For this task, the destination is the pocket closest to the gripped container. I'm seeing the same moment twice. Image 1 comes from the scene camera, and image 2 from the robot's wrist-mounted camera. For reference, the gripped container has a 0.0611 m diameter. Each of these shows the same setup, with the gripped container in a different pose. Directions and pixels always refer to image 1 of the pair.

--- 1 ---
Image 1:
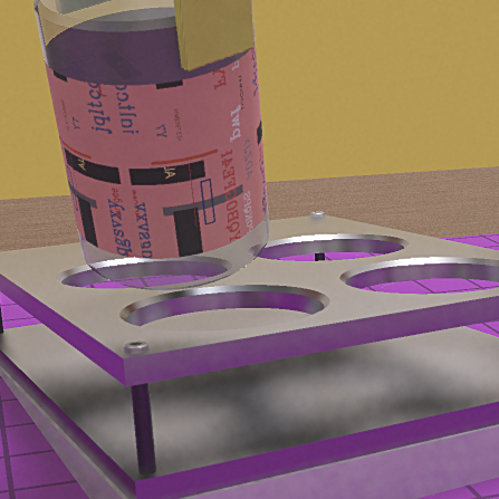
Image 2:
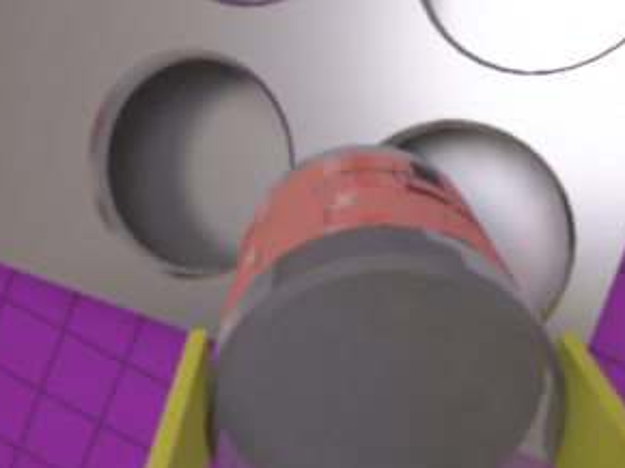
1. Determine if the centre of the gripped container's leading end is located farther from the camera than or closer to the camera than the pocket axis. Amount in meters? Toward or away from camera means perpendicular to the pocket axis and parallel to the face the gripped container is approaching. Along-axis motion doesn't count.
farther, 0.0137 m

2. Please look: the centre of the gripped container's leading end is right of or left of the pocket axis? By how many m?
left, 0.0140 m

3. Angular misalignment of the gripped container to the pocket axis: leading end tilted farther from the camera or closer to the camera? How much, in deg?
farther, 21.9 degrees

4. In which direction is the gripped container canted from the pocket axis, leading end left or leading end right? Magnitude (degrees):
right, 2.3 degrees
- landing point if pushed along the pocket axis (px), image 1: (181, 300)

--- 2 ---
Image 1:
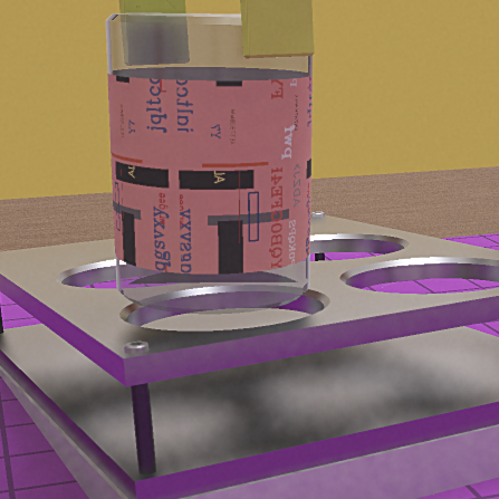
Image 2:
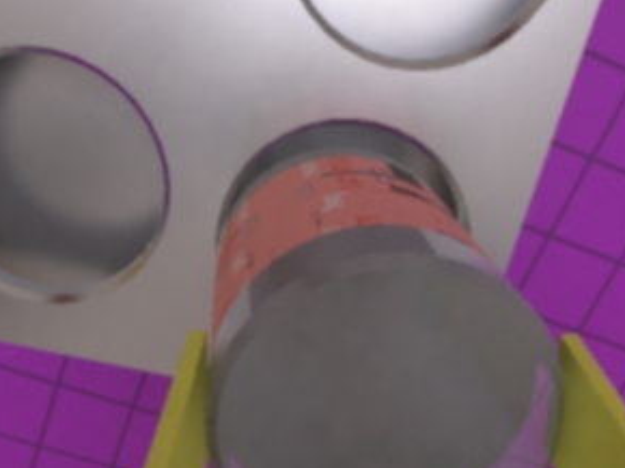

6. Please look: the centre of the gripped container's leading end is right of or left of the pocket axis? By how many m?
left, 0.0033 m

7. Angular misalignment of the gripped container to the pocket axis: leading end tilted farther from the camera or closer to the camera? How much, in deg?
farther, 3.7 degrees

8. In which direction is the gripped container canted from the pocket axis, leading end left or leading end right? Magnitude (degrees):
left, 3.2 degrees
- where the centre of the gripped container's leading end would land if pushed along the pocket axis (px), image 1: (215, 306)
